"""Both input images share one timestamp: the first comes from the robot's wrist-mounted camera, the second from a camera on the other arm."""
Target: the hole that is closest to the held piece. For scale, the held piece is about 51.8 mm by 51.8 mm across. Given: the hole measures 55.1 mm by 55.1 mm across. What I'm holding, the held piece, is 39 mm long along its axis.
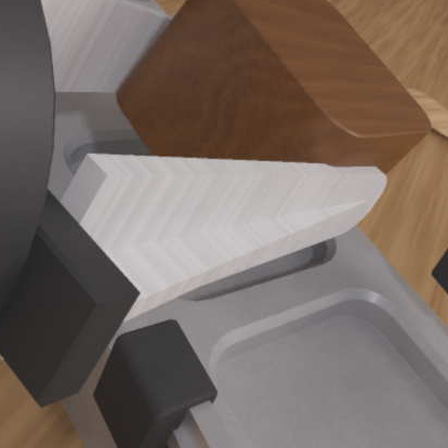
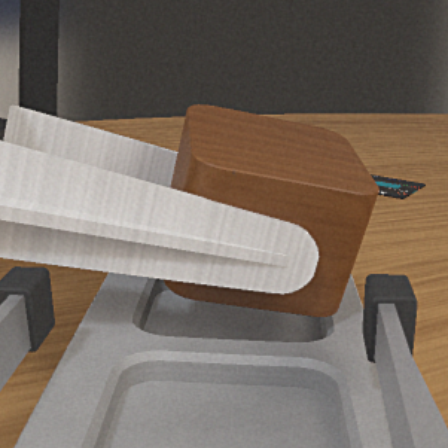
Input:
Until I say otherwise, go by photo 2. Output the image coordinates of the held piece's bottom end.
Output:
(246, 263)
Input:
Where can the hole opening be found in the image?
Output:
(235, 299)
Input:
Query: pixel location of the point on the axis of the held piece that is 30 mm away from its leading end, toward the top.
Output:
(270, 174)
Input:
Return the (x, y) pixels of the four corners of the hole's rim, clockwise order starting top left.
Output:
(158, 265), (316, 273), (331, 340), (133, 331)
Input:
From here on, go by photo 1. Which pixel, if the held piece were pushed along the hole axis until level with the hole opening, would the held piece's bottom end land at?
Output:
(217, 196)
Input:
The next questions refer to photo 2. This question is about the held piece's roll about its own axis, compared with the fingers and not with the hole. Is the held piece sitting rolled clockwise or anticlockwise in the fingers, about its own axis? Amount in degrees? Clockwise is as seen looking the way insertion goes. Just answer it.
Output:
anticlockwise, 1°
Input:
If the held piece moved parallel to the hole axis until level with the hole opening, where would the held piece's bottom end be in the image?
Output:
(244, 299)
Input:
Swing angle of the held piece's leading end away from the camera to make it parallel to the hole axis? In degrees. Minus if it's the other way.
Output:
-9
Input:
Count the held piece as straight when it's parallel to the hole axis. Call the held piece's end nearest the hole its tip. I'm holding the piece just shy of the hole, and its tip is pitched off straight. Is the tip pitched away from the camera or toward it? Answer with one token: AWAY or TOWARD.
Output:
AWAY
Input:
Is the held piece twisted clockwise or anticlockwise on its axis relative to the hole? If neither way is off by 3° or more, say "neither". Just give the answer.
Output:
anticlockwise
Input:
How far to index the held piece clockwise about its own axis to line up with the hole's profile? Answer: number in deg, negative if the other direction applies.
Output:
+9
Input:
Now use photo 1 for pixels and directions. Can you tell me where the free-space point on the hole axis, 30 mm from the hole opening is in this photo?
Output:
(252, 106)
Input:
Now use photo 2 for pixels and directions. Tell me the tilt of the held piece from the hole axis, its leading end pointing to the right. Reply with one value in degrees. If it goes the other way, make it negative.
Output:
-11
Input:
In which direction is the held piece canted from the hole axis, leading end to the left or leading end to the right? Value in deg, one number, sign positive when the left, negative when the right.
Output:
+11
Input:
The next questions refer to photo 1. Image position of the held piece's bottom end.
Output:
(234, 161)
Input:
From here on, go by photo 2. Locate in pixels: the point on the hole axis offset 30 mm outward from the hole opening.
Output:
(239, 206)
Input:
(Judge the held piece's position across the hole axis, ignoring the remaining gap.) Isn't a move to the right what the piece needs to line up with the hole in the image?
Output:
No
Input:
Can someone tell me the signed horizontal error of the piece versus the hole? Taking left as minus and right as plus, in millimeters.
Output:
+3.0 mm
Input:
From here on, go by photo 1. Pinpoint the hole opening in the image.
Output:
(208, 198)
